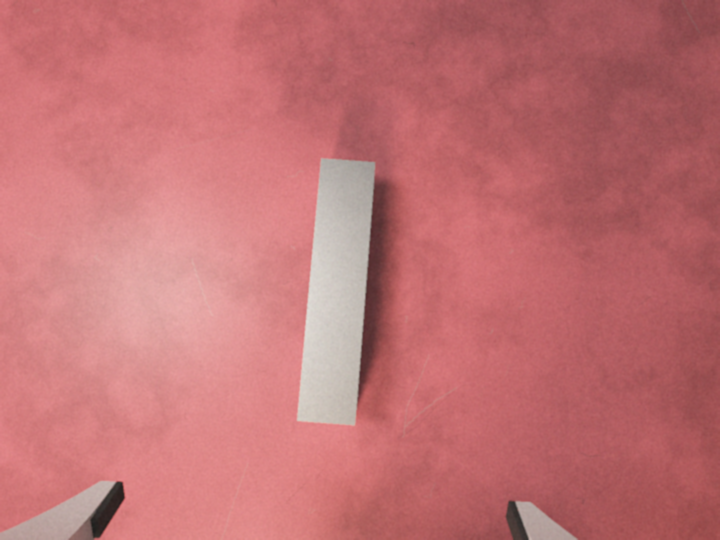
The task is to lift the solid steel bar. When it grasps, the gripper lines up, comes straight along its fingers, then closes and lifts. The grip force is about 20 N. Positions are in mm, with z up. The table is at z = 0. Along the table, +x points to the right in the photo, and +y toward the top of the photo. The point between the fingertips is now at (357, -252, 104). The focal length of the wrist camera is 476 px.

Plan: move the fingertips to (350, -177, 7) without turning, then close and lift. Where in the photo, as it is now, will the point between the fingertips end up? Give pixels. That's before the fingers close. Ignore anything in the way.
(320, 273)

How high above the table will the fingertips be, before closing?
7 mm

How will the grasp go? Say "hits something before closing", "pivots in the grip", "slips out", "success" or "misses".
success

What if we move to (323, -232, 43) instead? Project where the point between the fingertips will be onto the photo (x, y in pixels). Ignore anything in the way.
(247, 395)

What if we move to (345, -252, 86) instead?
(281, 478)

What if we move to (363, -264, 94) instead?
(336, 526)

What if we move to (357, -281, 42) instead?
(328, 516)

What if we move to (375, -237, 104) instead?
(376, 444)

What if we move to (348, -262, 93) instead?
(288, 517)

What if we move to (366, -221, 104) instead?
(346, 386)
